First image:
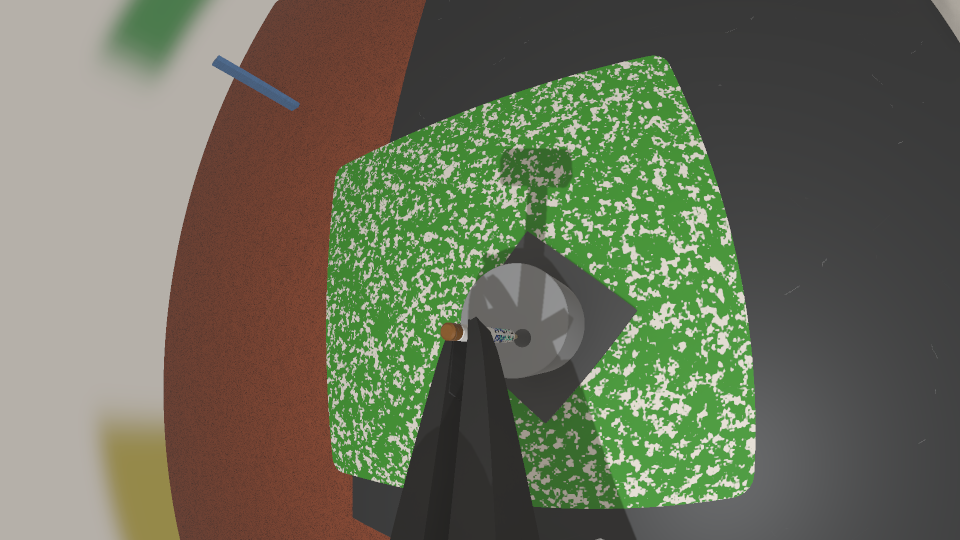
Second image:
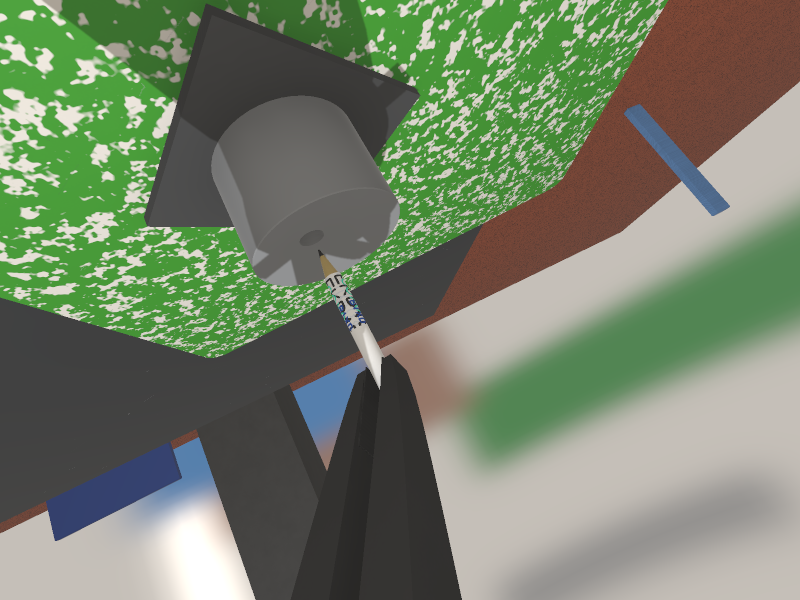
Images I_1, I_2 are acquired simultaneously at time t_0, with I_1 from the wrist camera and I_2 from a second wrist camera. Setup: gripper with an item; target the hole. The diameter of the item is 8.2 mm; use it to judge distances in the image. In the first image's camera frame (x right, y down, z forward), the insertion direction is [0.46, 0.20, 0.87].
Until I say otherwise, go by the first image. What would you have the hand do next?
It's lined up and straight, so guide it straight in.
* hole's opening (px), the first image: (522, 338)
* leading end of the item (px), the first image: (518, 336)
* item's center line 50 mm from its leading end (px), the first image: (483, 334)
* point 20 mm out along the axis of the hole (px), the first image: (510, 337)
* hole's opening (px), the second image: (311, 238)
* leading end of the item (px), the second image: (318, 250)
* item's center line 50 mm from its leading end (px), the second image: (365, 341)
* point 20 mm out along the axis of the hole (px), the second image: (329, 272)
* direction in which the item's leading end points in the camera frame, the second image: [-0.47, -0.84, 0.28]
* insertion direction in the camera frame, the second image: [-0.46, -0.84, 0.28]
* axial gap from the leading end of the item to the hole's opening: 7 mm
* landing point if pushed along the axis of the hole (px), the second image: (312, 238)
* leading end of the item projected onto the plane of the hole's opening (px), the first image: (521, 337)

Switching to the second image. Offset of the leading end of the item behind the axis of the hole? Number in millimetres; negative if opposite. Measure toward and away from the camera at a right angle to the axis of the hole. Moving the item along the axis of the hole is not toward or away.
1
